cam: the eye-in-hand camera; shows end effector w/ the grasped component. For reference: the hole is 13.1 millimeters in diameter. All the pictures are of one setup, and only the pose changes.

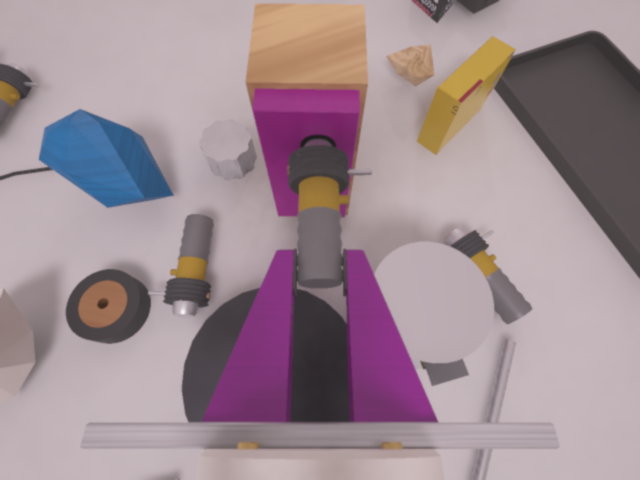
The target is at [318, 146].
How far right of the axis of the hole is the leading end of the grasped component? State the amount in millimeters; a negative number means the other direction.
0.0
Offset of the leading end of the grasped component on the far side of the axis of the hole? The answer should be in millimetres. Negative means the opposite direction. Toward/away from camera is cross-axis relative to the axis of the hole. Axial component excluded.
0.0
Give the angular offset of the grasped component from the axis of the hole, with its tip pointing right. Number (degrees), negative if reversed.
-2

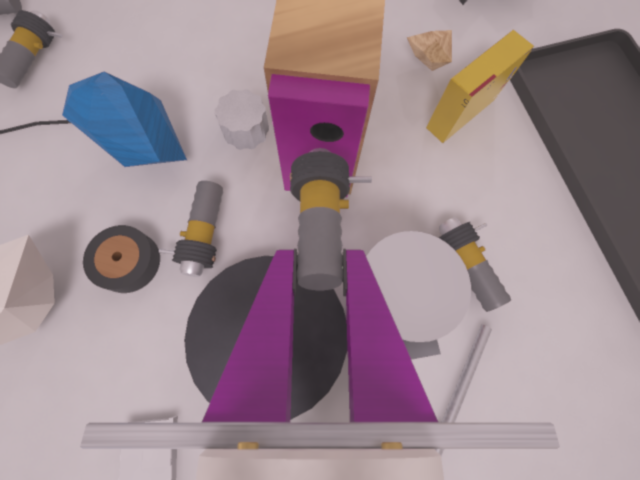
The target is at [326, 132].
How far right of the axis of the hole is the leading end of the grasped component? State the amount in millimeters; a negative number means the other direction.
-1.6
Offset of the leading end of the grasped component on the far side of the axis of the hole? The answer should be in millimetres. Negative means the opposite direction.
+0.2
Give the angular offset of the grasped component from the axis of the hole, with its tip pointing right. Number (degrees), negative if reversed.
-6

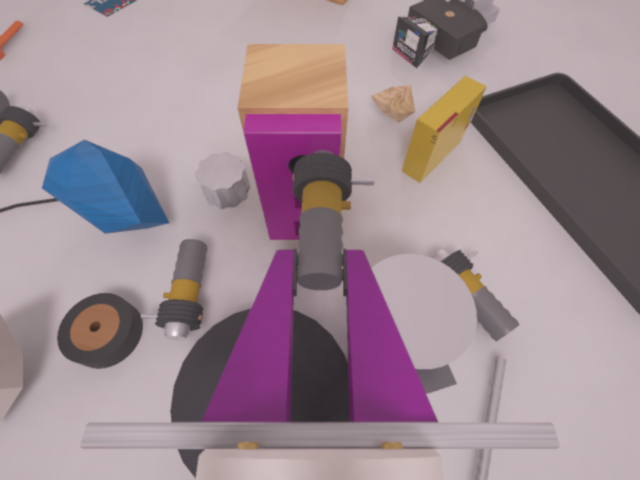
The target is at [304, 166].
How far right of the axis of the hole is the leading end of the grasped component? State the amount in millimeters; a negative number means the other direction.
+7.8
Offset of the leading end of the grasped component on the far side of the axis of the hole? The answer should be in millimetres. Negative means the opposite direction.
-5.2
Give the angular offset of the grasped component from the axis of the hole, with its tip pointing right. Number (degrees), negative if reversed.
+2
